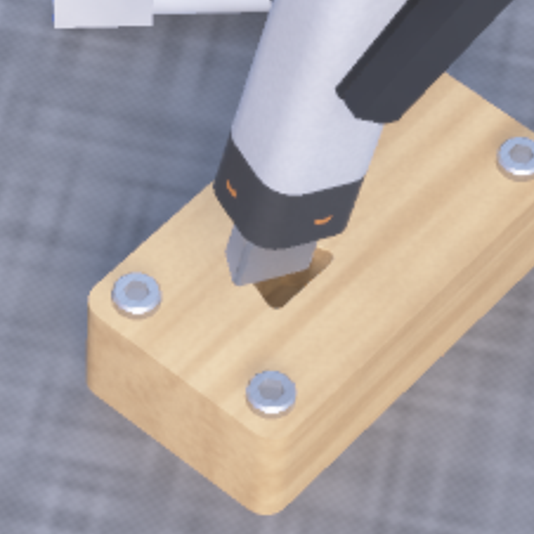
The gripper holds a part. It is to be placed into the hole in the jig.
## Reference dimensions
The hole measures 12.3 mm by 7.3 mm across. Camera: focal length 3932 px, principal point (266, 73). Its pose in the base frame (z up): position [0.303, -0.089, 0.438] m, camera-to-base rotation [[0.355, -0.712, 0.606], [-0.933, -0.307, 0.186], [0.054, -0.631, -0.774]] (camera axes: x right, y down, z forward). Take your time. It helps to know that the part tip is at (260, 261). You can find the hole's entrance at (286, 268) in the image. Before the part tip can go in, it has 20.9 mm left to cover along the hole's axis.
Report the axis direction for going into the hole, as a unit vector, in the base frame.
[0.00, 0.00, -1.00]
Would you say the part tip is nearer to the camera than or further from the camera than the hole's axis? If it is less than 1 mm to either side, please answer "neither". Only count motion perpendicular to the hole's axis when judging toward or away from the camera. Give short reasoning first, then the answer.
Tip at (260, 261), hole at (286, 268)
Gap along the axis ≈ 20.9 mm
Pushed straight in, it lands at (252, 356)
Its miss has a component of 91.0 px nearer to the camera
Scale that way ≈ 6.16 px/mm
Offset = 91.0 / 6.16 = 14.8 mm
Answer: nearer
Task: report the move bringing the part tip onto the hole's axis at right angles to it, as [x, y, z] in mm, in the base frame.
[15.1, 0.9, 0.0]
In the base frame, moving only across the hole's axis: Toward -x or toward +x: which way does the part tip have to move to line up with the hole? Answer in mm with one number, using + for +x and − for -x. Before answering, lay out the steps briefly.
Move to the right ≈ 3.4 mm, along [0.28, -0.96, 0.00]
Move further from the camera ≈ 14.8 mm, along [0.96, 0.28, 0.00]
x: 3.4 × 0.28 + 14.8 × 0.96 = 15.2 mm
Answer: 15.2
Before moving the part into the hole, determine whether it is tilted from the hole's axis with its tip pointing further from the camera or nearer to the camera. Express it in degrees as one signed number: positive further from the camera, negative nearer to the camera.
-8
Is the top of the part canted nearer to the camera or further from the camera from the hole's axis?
further
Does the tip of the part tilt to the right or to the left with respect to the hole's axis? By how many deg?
left, 10 deg
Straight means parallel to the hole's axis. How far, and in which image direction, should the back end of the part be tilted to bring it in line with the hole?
10° to the left
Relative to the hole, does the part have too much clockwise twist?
Yes.
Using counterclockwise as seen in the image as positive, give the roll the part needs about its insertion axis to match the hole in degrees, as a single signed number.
21
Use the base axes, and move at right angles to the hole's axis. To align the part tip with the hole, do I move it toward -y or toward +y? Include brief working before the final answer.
Move to the right ≈ 3.4 mm, along [0.28, -0.96, 0.00]
Move further from the camera ≈ 14.8 mm, along [0.96, 0.28, 0.00]
y: 3.4 × -0.96 + 14.8 × 0.28 = 0.9 mm
Answer: +y
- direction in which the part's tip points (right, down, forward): [-0.23, 0.71, 0.67]
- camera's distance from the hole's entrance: 52.3 cm
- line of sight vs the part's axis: 46 deg
